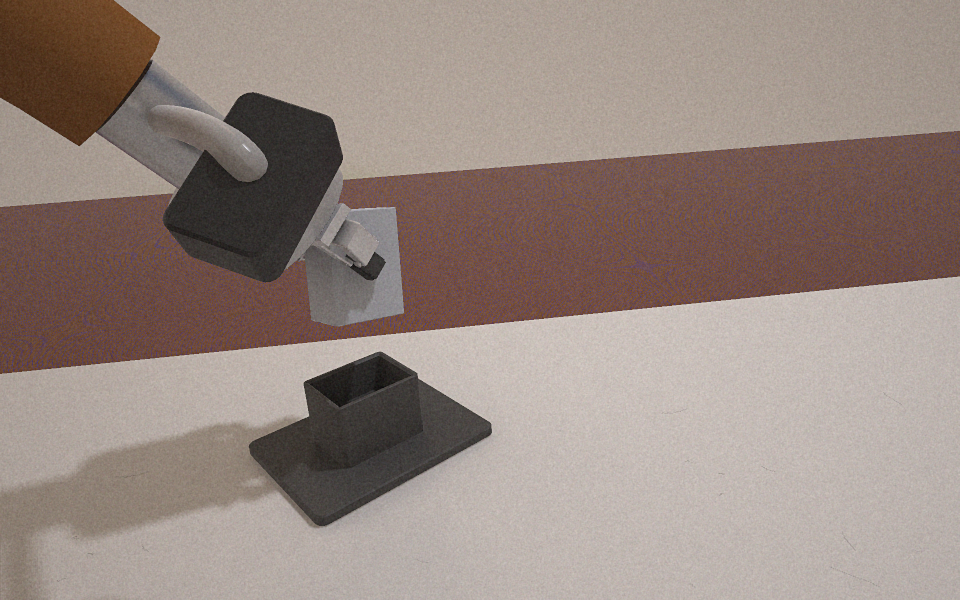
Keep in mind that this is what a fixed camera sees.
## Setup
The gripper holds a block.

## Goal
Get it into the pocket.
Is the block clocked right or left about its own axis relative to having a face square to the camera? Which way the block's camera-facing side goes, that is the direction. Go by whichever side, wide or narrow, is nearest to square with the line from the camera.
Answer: right
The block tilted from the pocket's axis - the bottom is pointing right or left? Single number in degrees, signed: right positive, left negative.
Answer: -3
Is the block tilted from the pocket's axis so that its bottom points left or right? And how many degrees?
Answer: 3° left
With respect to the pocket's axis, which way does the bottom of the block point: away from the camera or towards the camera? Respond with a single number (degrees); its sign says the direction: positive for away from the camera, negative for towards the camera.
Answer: -14
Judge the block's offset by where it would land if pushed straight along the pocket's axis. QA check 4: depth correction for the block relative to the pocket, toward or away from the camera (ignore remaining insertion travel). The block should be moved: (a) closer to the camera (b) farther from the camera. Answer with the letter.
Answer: b
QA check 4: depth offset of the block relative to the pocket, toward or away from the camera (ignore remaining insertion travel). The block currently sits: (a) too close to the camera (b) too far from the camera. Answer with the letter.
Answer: a
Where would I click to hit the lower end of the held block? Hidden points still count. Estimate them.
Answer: (358, 317)
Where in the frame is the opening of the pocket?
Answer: (360, 378)
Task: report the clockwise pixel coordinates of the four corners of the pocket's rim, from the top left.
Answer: (309, 382), (378, 353), (411, 373), (339, 405)
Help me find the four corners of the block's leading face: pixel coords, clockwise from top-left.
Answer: (312, 320), (376, 309), (402, 313), (337, 326)
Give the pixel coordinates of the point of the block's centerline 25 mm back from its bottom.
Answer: (354, 277)
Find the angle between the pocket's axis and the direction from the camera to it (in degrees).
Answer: 61
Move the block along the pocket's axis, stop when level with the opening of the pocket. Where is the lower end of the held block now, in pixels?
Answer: (366, 382)
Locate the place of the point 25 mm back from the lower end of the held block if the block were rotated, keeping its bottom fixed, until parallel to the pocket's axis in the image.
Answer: (352, 279)
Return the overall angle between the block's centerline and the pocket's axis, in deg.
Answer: 14
